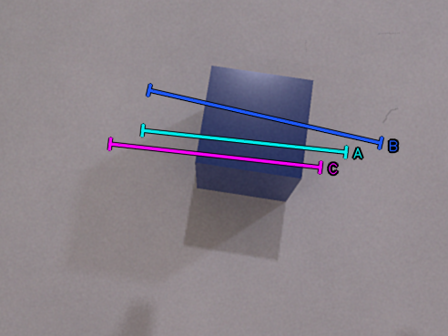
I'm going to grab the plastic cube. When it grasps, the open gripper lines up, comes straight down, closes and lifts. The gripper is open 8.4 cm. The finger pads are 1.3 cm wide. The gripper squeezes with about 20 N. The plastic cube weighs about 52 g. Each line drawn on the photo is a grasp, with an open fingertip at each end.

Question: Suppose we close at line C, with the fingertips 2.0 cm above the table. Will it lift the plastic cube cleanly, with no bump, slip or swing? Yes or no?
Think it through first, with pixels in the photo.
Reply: Open fingertips: (110, 143) and (320, 167)
Way in: clear.
The fingers overlap it by 1.8 cm from their tips.
Width at the pads: 3.9 cm
Once gripped, the pads press on it about 5° from head-on.
Weight: about 52 g
Center of mass: (251, 138), 0.9 cm horizontally from the middle of where it's gripped
The pads can hold that.
Answer: Yes
